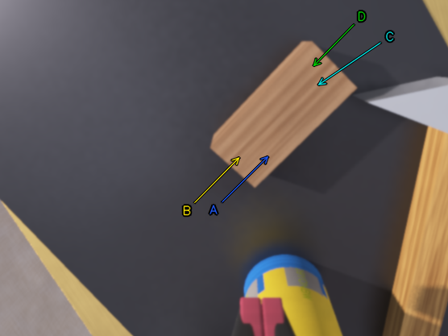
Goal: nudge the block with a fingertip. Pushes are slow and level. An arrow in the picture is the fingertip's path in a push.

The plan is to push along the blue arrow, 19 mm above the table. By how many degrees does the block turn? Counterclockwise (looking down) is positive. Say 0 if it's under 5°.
15
